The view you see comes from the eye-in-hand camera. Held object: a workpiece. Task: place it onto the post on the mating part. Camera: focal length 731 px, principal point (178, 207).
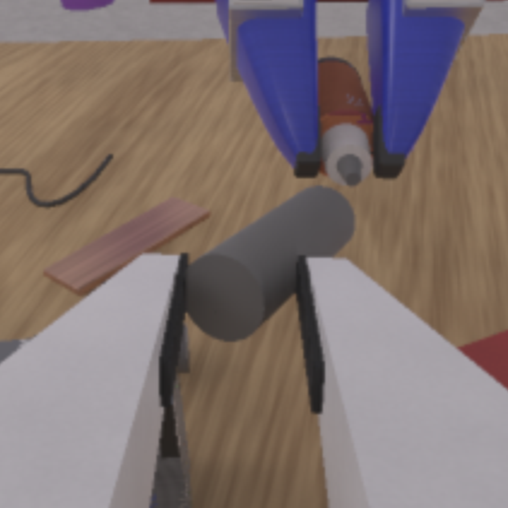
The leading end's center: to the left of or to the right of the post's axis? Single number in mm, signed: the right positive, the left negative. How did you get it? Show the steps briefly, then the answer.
Leading end at (321, 219), post at (352, 179)
Gap along the axis ≈ 9.2 mm
Pushed straight on, it lands at (318, 198)
Its miss has a component of 37.9 px to the left
Scale that way ≈ 4.56 px/mm
Offset = 37.9 / 4.56 = 8.3 mm
Answer: -8.3
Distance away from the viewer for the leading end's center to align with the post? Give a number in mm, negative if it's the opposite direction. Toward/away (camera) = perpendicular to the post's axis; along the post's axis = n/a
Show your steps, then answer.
Leading end at (321, 219), post at (352, 179)
Gap along the axis ≈ 9.2 mm
Pushed straight on, it lands at (318, 198)
Its miss has a component of 11.6 px away from the viewer
Scale that way ≈ 3.91 px/mm
Offset = 11.6 / 3.91 = 3.0 mm
Answer: -3.0
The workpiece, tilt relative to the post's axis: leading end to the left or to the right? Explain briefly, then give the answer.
Leading end at (321, 219)
30 mm back along its center line: (266, 262)
If it were straight, that would be at (336, 302)
The difference has a component of 59.0 px to the left
At about 5.57 px/mm, that's 59.0 / 5.57 = 10.6 mm
Its rear end leans asin(10.6 / 30) = 21° that way, so its leading end points to the right
Answer: right
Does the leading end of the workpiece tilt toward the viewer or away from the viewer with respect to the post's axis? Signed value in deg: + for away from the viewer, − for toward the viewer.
19
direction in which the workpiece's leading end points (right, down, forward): [0.50, -0.25, 0.83]
